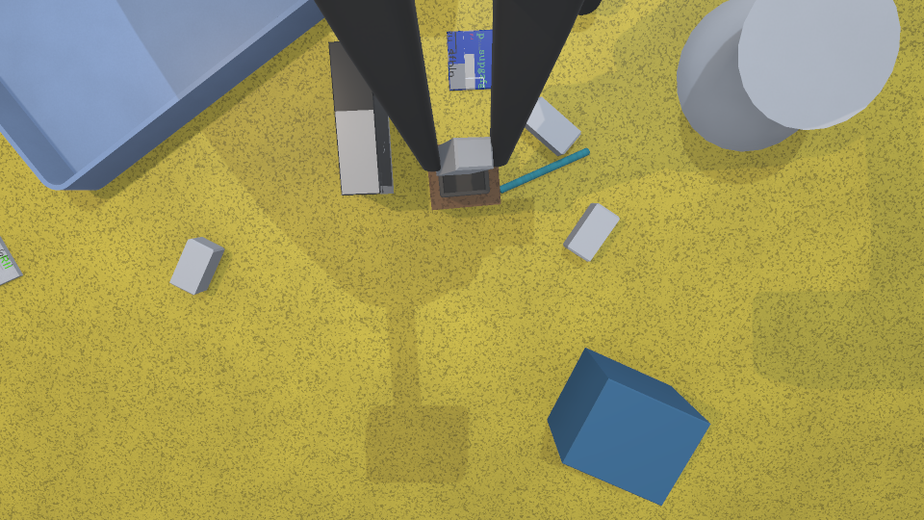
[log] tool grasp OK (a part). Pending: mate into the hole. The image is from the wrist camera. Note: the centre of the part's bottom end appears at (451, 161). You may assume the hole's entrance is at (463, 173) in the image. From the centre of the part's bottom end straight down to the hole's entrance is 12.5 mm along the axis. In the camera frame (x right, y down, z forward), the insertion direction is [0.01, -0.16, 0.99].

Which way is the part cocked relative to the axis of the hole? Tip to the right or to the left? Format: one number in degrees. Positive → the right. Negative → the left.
-19
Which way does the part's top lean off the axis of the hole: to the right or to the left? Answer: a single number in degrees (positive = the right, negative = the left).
19
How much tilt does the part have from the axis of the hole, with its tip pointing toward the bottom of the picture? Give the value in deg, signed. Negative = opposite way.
2
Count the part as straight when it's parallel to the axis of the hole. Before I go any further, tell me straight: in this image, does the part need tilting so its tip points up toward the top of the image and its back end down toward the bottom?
Yes
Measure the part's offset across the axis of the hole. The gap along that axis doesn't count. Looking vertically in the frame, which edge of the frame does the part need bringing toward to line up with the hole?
The bottom edge
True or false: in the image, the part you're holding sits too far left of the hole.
True
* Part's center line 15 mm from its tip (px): (463, 157)
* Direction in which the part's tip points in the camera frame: [-0.32, -0.11, 0.94]
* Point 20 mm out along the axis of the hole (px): (462, 171)
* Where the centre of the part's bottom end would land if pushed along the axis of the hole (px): (452, 163)
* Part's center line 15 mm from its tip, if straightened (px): (450, 158)
